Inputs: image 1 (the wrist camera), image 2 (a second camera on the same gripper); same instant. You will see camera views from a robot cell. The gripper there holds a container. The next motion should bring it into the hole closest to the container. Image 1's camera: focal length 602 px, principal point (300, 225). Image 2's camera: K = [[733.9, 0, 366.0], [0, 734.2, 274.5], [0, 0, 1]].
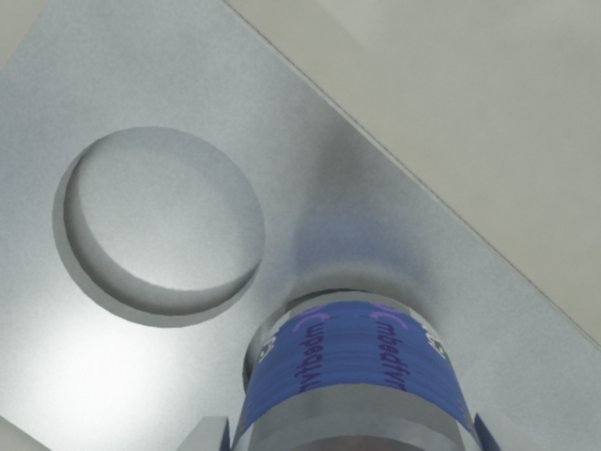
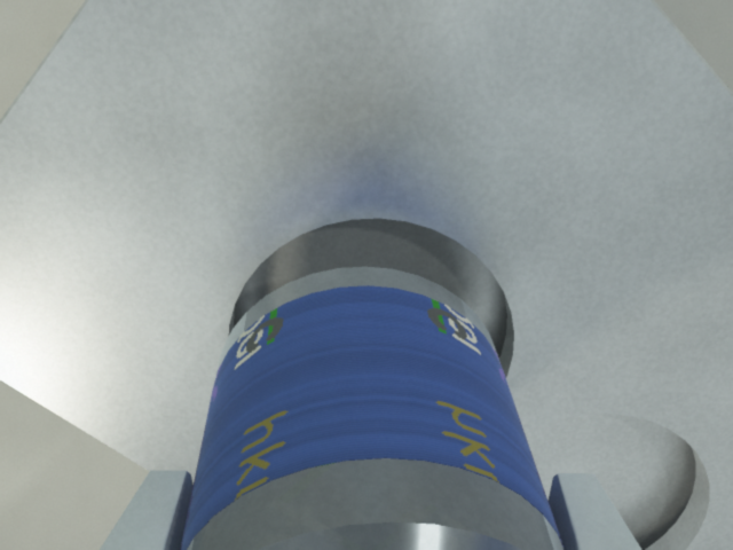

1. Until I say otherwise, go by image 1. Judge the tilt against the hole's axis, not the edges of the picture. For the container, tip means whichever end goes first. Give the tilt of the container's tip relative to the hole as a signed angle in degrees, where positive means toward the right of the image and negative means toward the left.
+2°
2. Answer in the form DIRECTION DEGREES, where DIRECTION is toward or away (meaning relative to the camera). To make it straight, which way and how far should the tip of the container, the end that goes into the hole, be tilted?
toward 3
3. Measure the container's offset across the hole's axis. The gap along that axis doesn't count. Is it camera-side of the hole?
Yes.
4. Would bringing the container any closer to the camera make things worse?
Yes
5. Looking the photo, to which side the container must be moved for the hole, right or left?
Left
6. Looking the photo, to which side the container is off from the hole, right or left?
Right
